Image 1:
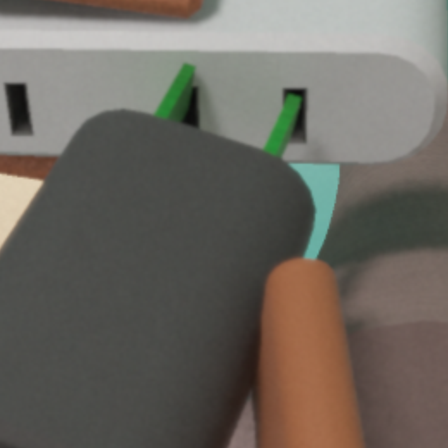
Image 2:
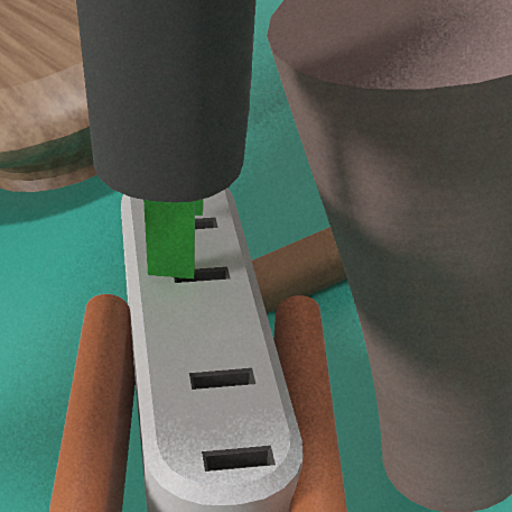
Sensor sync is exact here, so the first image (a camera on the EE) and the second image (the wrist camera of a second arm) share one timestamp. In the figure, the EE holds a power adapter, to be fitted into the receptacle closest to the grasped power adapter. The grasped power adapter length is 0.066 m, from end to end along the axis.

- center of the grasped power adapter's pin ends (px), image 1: (237, 100)
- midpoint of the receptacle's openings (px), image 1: (240, 115)
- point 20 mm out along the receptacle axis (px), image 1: (220, 216)
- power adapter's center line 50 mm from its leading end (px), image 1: (90, 385)
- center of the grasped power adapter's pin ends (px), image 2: (176, 242)
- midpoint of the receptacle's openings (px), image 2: (196, 248)
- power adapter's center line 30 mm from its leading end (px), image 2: (173, 54)
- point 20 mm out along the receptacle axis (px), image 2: (195, 119)
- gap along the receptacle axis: 1 mm
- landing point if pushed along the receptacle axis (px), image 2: (176, 250)
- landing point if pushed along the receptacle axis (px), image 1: (239, 94)
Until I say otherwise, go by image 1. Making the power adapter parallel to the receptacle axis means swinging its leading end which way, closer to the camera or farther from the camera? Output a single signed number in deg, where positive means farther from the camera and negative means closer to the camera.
1
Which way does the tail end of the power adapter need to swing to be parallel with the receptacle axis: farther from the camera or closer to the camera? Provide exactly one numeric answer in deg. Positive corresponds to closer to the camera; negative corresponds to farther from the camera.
1
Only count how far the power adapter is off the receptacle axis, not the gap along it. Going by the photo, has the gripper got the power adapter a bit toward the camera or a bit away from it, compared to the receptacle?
A bit toward the camera, 3 mm.
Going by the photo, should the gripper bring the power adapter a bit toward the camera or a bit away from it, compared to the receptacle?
A bit away from the camera, 3 mm.
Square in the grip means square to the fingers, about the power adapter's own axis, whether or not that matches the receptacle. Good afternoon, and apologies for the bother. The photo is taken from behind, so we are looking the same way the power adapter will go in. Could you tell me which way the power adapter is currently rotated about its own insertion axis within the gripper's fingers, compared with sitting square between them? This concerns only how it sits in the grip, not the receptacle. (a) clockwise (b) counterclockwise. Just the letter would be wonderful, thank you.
a
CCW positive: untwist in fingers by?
+6°
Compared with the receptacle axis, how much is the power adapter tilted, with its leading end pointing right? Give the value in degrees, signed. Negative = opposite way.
9
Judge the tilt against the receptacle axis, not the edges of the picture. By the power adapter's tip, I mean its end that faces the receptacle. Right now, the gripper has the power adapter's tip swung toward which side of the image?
Right
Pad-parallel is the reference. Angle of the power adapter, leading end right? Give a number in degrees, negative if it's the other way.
19
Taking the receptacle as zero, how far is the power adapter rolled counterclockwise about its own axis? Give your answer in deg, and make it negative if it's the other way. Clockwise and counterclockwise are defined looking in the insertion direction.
-12
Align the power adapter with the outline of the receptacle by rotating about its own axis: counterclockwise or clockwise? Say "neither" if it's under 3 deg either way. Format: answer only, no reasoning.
counterclockwise
